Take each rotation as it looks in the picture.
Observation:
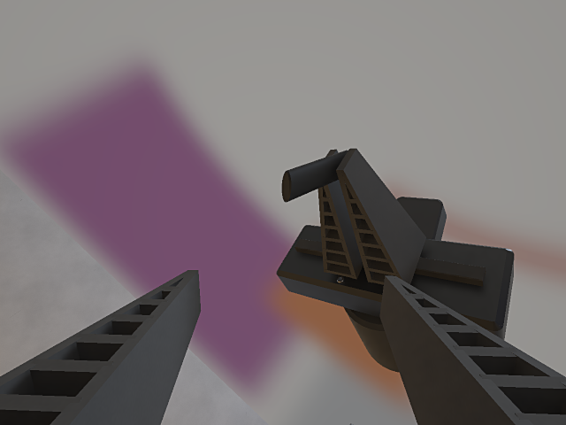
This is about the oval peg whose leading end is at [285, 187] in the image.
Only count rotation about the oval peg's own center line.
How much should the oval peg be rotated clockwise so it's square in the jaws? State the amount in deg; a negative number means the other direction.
-16
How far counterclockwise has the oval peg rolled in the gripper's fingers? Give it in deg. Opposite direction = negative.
-16
